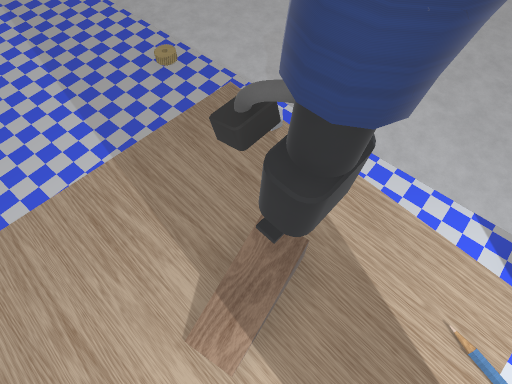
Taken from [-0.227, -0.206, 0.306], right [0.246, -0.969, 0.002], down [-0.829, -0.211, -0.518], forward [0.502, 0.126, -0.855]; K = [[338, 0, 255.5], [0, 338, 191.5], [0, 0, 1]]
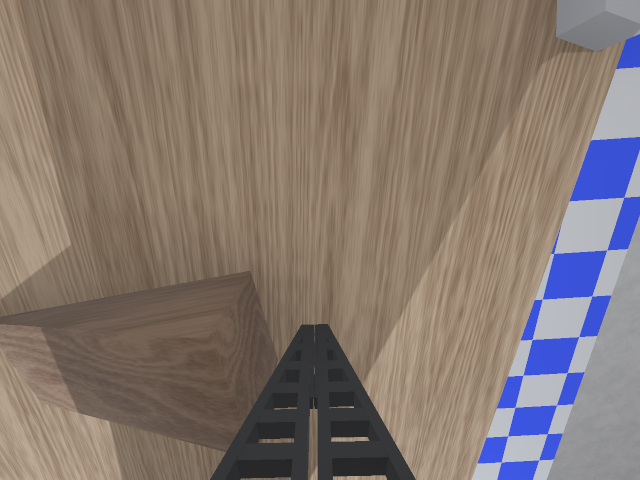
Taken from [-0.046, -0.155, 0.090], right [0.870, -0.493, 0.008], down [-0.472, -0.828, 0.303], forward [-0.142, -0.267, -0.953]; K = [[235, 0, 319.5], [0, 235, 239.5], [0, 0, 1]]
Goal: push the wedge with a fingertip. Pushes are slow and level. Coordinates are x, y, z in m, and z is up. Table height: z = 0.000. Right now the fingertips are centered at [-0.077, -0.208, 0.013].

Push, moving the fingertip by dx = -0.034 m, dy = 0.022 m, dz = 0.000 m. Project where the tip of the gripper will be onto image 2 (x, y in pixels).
[210, 323]

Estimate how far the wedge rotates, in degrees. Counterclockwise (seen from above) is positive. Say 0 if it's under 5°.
9

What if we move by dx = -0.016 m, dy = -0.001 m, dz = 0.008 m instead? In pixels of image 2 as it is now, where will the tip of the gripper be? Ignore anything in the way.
[278, 362]

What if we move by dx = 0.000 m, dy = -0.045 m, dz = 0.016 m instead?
[373, 443]

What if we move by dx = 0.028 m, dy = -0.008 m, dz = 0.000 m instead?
[388, 314]

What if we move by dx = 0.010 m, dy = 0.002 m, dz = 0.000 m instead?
[333, 314]
